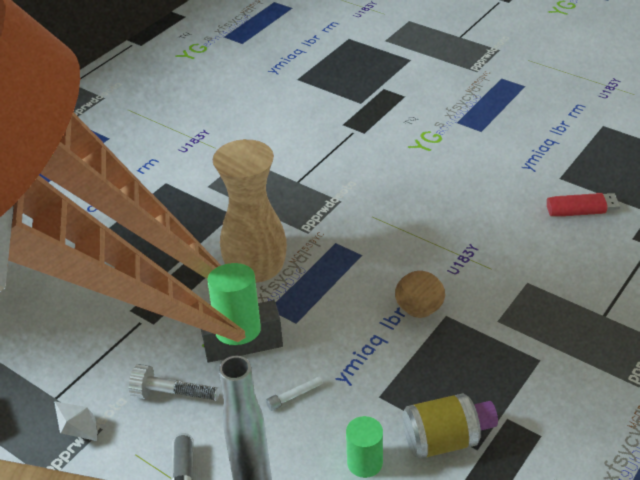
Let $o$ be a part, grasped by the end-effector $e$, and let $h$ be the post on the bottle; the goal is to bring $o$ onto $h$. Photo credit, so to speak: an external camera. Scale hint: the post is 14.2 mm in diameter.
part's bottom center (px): (238, 330)
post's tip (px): (235, 367)
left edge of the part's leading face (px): (215, 333)
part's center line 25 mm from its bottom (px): (232, 284)
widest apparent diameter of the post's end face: 32 px
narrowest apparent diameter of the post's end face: 25 px
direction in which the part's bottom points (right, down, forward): [0.05, 0.81, 0.58]
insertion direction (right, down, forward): [0.04, 0.73, 0.68]
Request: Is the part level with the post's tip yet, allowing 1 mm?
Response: no
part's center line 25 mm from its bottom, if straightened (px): (232, 289)
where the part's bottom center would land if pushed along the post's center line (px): (242, 363)
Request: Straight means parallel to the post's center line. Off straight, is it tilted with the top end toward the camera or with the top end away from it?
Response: Top away
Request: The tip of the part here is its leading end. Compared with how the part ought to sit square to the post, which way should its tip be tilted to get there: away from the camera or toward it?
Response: Away from the camera
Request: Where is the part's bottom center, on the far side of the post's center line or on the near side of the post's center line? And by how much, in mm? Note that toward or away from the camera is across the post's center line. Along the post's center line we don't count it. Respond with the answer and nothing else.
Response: far side, 2 mm
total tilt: 8 degrees
